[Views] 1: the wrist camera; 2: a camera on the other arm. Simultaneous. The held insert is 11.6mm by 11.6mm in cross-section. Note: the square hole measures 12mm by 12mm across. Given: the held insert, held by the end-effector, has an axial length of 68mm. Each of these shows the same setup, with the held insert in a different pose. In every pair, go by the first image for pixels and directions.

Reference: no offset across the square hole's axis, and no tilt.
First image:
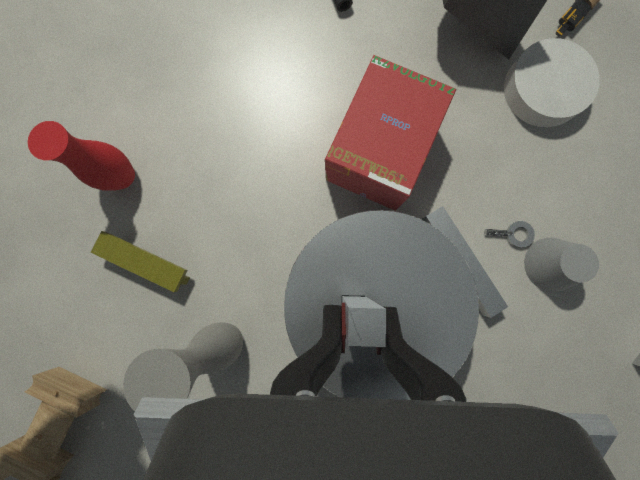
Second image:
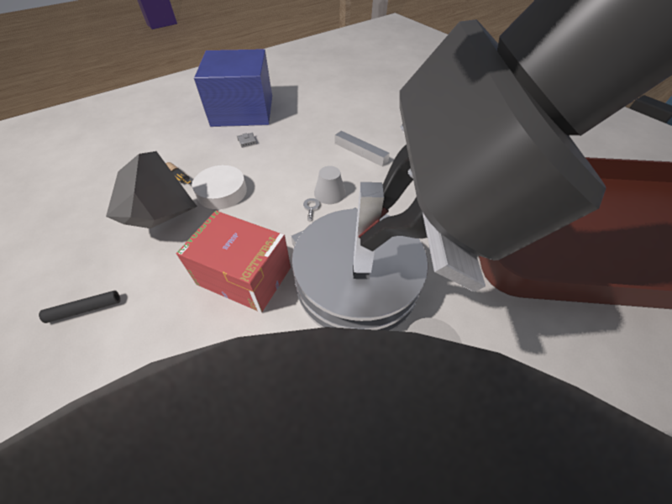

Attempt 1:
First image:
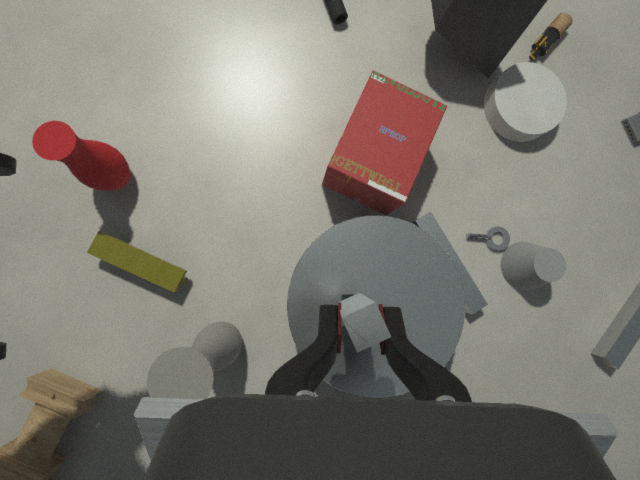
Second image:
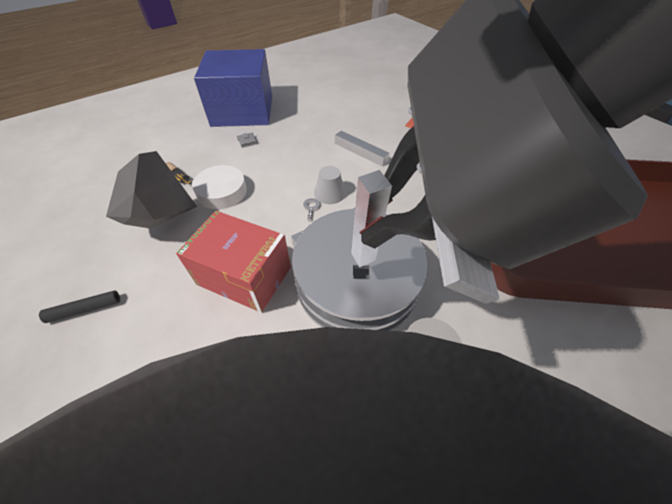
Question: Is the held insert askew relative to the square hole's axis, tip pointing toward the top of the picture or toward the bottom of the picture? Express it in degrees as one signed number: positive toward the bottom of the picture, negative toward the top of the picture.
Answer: 0

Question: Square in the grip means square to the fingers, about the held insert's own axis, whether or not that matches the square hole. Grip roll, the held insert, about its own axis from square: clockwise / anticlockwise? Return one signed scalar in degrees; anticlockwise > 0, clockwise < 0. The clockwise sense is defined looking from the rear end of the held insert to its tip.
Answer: 26

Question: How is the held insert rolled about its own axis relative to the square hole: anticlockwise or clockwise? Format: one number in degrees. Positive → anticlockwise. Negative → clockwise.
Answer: 26

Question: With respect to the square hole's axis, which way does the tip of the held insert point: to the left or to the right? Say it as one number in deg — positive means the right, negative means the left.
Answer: 6

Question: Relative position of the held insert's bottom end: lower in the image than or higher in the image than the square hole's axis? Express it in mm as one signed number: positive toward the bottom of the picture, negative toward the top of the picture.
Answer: -0.4

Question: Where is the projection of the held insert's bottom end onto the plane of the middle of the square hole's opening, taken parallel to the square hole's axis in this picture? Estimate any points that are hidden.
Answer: (347, 305)

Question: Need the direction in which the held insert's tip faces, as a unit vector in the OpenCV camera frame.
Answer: [0.02, 0.11, 0.99]

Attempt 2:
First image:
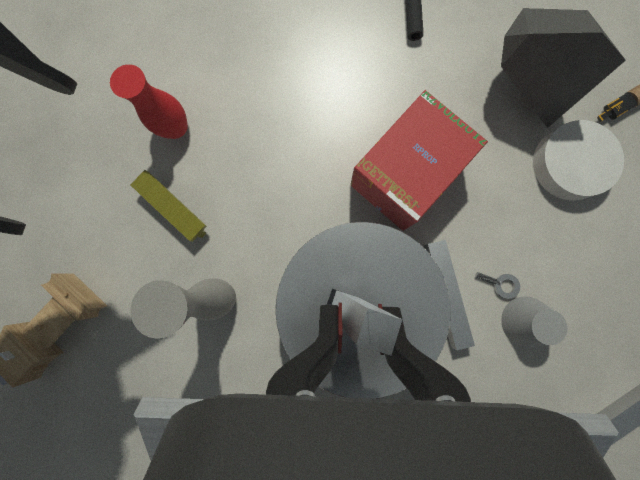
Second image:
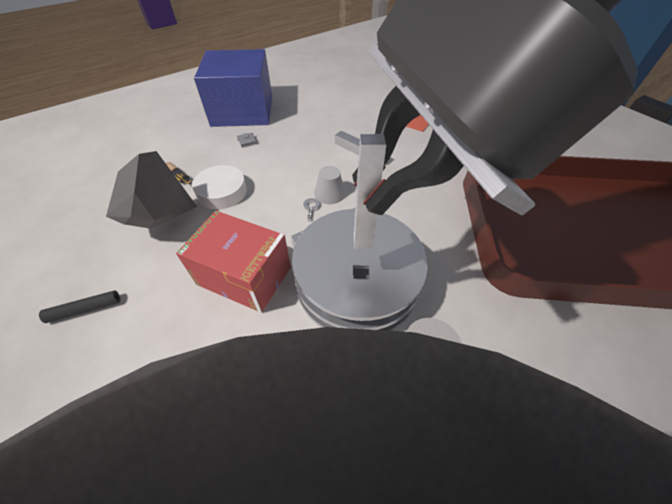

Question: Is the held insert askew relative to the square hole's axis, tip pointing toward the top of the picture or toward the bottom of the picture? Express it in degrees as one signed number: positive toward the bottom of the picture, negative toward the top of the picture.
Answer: -3

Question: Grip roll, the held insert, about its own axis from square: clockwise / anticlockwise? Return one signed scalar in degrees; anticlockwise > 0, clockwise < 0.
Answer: -17

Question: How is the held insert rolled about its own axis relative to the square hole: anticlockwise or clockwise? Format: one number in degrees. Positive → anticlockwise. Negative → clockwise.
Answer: 1

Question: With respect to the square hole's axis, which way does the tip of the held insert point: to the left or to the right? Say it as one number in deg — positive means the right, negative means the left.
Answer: -7

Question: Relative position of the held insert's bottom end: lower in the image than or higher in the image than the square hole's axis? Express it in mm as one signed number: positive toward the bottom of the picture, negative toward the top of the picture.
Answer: -0.4

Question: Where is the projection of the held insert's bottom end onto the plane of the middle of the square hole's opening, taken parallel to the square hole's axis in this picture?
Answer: (342, 301)

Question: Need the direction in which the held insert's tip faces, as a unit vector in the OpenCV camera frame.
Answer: [-0.11, 0.06, 0.99]

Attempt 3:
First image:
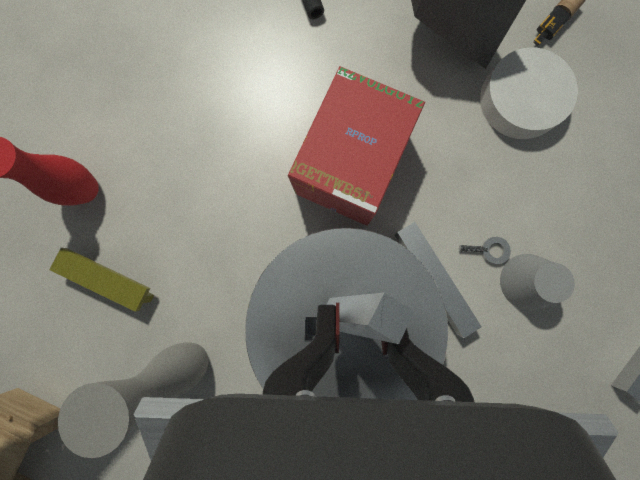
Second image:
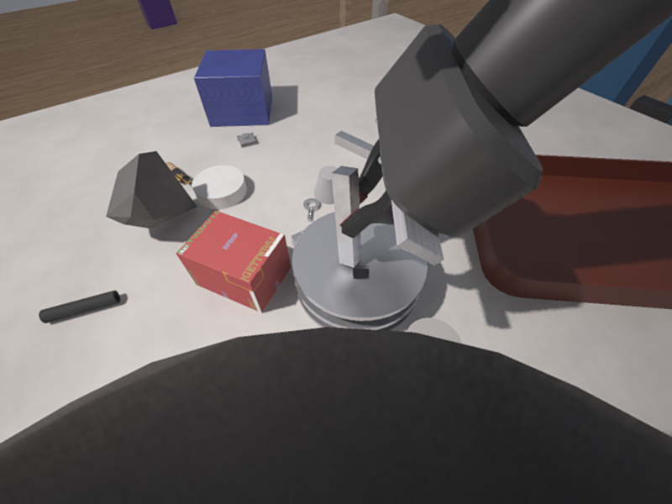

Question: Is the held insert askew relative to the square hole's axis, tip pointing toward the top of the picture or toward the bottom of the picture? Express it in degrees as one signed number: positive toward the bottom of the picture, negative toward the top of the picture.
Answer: 5

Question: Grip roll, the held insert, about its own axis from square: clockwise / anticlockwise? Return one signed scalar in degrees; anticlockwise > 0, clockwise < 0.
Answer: -28

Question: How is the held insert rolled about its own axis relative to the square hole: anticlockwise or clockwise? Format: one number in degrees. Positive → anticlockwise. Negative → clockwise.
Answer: -29

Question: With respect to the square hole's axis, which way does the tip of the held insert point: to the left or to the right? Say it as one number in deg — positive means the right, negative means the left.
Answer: -15

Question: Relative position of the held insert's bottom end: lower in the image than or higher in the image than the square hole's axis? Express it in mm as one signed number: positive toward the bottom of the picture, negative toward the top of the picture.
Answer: -7.5

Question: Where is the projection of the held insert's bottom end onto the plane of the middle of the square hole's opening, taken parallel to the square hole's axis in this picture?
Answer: (334, 314)

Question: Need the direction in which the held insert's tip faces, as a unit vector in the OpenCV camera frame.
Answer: [-0.24, 0.19, 0.95]

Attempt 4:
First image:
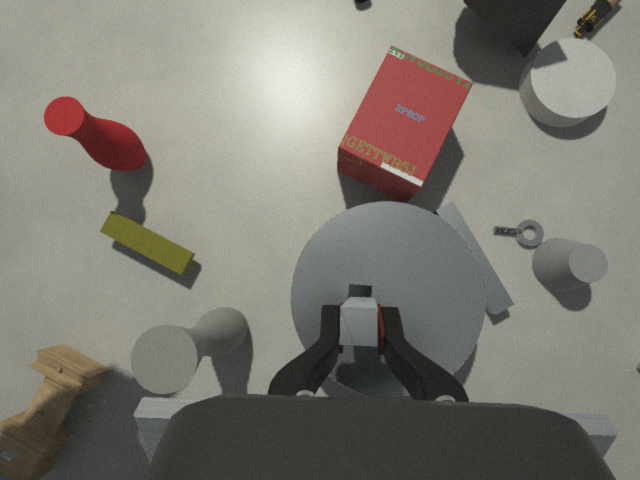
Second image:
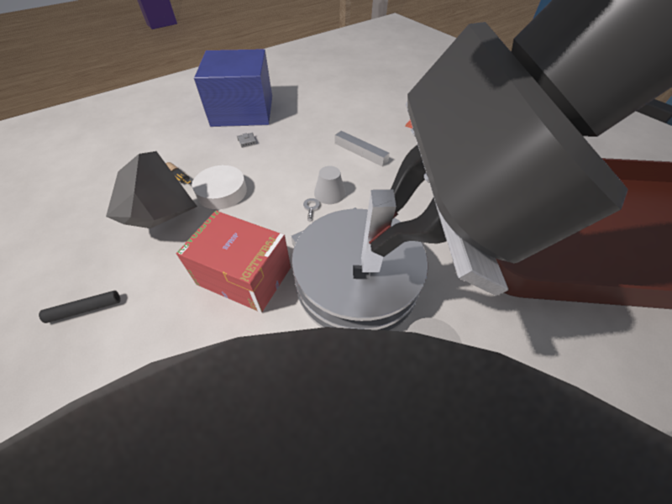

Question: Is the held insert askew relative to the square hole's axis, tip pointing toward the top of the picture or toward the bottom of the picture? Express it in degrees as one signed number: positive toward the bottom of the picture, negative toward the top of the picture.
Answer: 0

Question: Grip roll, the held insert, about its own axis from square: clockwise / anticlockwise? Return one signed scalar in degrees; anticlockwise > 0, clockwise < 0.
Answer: 0

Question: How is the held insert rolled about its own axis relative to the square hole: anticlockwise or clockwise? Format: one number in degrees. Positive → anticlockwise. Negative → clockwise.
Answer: 3

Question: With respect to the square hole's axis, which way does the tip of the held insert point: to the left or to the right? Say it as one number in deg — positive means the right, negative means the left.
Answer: 6

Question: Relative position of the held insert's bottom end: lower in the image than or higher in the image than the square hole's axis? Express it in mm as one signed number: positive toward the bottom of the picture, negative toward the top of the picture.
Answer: 5.7

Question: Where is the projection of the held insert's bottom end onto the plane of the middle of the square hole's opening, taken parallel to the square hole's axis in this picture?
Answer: (361, 307)

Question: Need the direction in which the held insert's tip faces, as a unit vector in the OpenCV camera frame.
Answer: [0.12, 0.12, 0.99]
